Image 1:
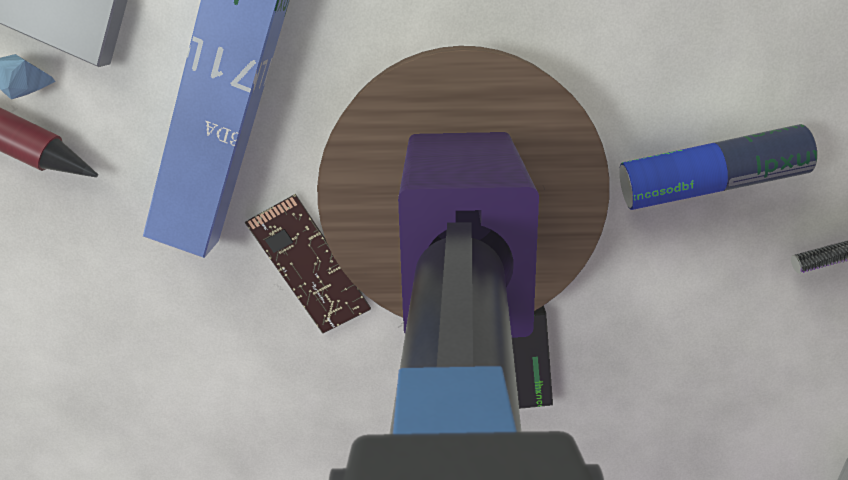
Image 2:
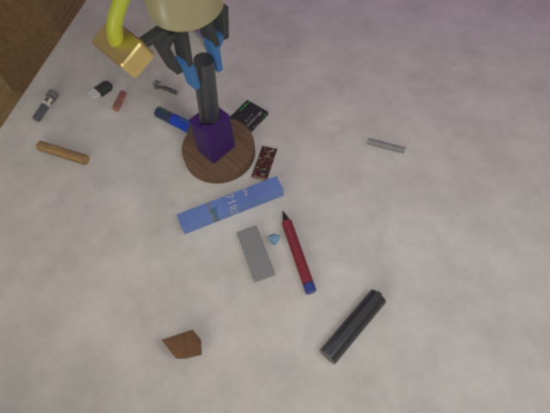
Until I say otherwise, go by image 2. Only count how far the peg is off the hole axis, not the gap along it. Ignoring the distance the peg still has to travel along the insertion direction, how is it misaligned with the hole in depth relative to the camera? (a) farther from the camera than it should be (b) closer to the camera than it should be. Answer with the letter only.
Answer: b
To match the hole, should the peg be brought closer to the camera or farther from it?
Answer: Farther
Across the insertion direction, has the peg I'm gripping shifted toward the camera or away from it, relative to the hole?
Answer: It has shifted toward the camera.
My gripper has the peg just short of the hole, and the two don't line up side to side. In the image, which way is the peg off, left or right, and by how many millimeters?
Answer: Right, 2.4 mm
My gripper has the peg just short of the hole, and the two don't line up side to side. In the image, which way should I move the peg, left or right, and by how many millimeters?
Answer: Left, 2.4 mm
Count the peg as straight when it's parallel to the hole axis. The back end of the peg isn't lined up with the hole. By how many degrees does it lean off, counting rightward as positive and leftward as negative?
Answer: +5°
